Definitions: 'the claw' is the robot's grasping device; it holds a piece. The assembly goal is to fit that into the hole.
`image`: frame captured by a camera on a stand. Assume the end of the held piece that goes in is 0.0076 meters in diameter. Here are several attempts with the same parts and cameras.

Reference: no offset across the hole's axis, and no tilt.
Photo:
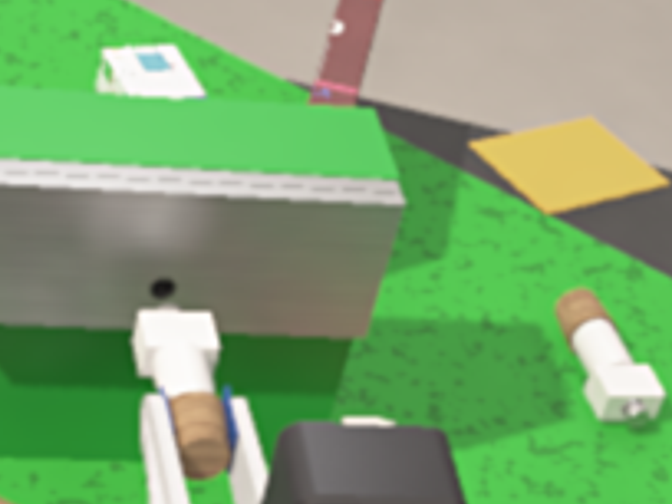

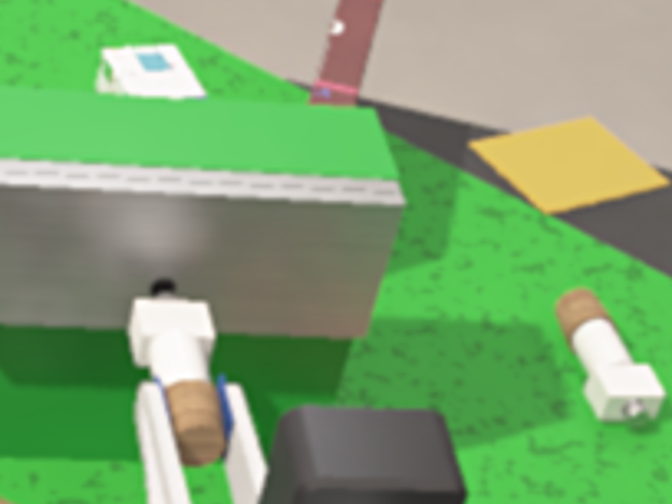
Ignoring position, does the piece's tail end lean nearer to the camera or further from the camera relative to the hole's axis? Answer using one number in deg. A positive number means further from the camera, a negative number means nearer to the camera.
0.0

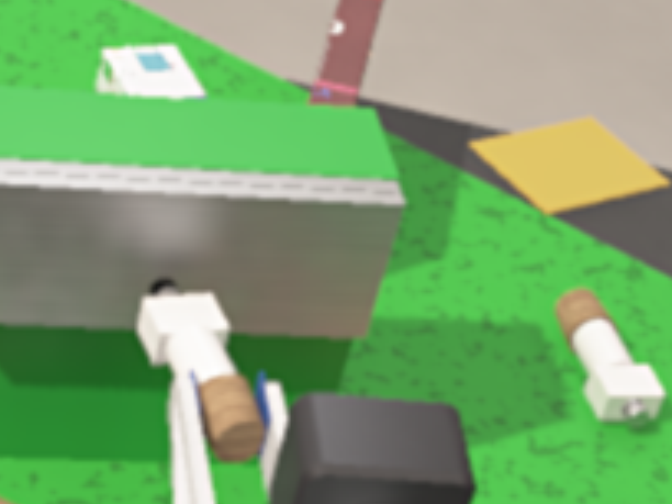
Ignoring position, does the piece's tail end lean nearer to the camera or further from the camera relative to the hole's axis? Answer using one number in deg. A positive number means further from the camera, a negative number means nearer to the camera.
4.0

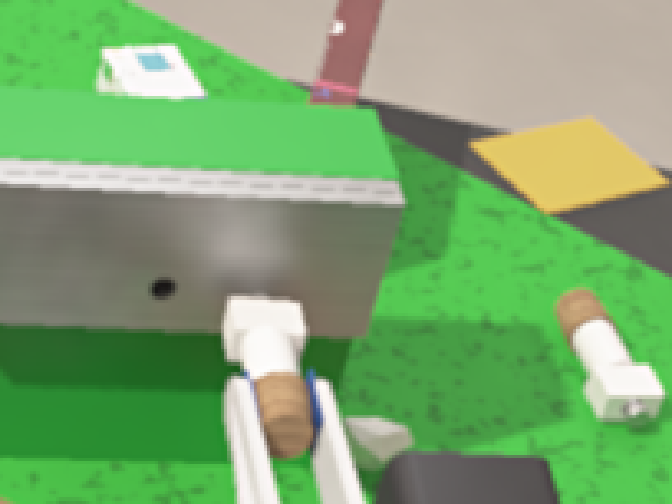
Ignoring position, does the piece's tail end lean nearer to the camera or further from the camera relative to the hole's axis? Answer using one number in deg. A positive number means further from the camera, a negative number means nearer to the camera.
-3.5

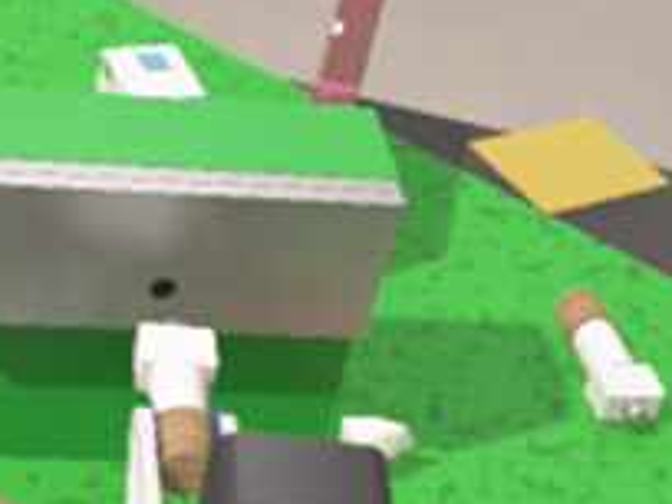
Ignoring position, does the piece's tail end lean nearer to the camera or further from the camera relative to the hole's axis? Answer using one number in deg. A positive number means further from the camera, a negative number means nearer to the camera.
-2.0

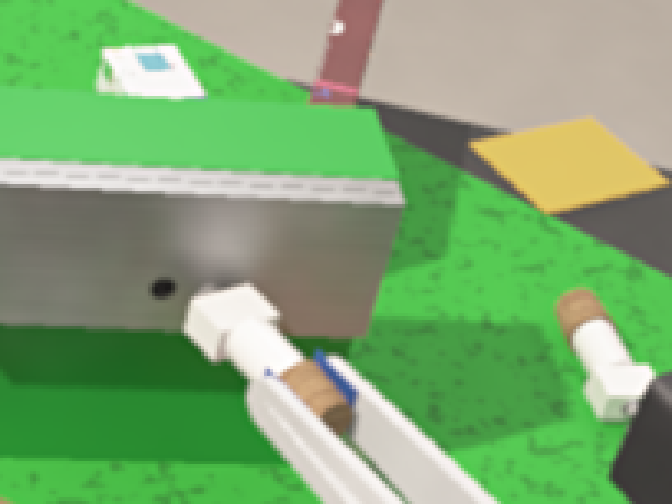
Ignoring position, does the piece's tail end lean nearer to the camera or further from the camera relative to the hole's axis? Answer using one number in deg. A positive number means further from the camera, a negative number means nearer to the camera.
9.2
